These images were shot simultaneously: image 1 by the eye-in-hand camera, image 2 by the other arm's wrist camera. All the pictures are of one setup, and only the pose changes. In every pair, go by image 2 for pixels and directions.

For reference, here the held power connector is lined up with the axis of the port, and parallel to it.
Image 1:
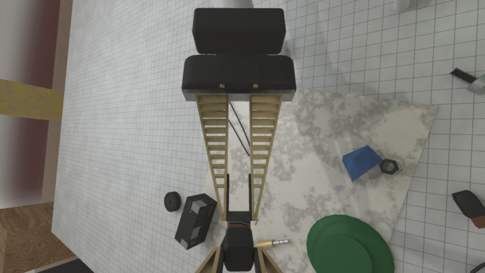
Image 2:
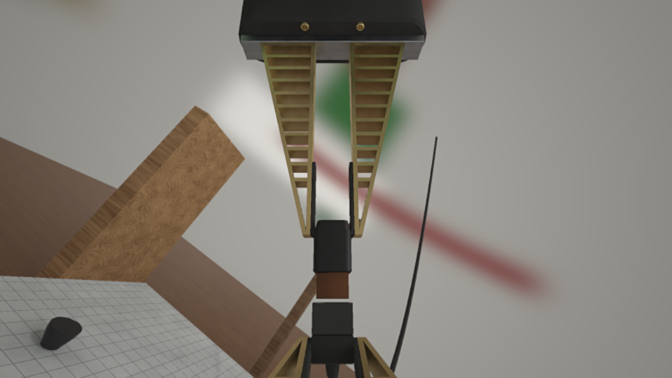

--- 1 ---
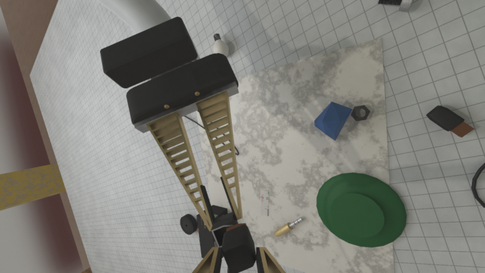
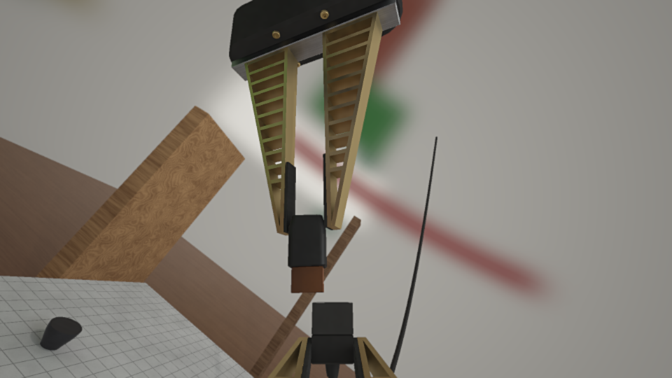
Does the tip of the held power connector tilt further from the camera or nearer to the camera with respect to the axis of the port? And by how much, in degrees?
0°

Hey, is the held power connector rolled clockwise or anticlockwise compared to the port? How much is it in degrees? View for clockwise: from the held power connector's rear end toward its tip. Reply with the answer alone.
1° clockwise
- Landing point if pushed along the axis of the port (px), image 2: [307, 302]
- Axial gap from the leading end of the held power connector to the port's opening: 4 mm

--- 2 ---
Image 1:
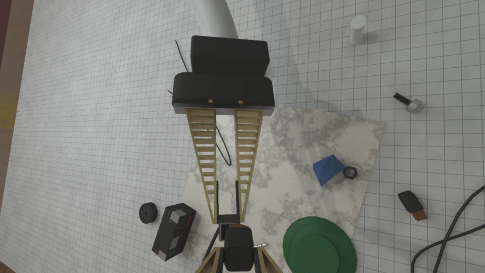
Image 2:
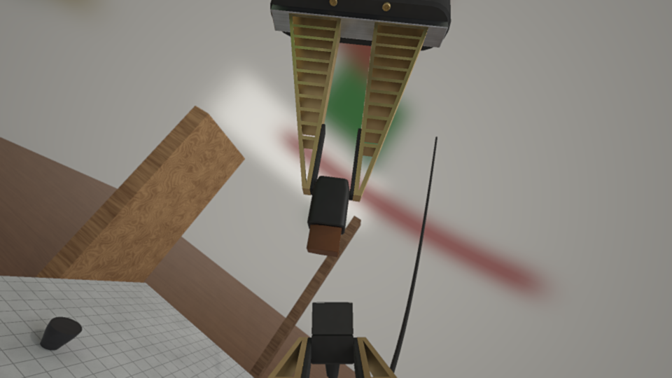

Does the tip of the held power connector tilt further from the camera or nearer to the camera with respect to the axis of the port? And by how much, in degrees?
3° nearer

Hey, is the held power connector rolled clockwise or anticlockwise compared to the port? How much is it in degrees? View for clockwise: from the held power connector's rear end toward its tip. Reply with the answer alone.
0°
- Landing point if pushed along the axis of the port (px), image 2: [321, 302]
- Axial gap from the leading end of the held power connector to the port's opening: 22 mm

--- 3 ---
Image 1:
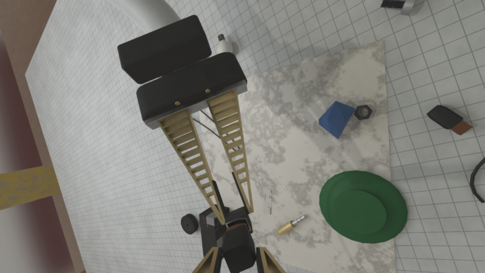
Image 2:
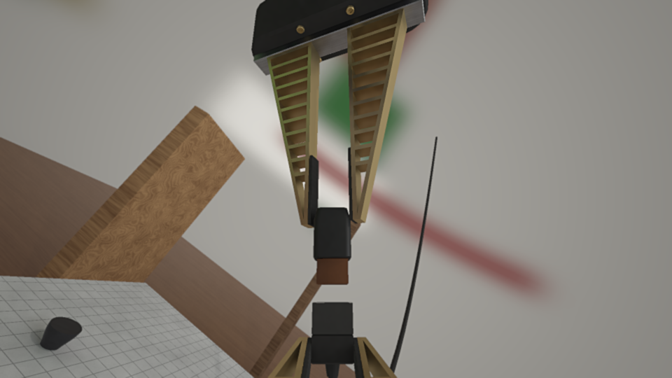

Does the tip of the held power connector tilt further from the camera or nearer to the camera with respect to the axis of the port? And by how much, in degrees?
0°

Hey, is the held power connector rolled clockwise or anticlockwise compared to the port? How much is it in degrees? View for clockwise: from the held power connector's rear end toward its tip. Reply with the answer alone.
0°
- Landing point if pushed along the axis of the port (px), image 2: [332, 302]
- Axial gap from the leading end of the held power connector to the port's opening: 8 mm

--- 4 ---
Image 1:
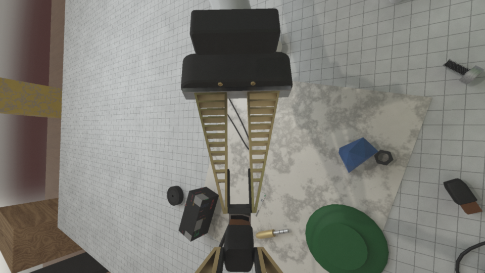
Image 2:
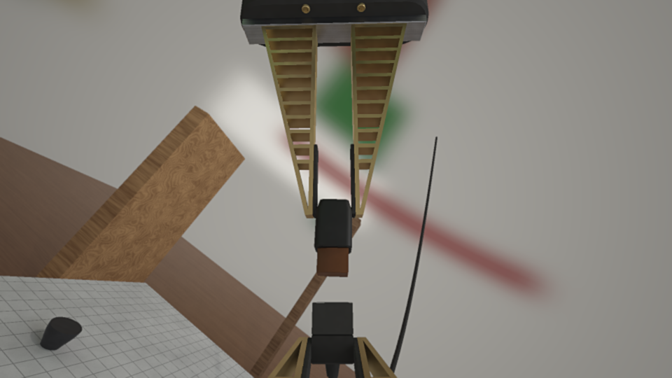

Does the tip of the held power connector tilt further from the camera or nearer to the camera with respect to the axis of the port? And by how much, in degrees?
5° nearer

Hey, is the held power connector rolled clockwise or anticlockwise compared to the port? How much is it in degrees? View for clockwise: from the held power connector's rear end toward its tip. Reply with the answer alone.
1° clockwise
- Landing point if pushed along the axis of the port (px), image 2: [332, 302]
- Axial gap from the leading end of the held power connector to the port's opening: 12 mm
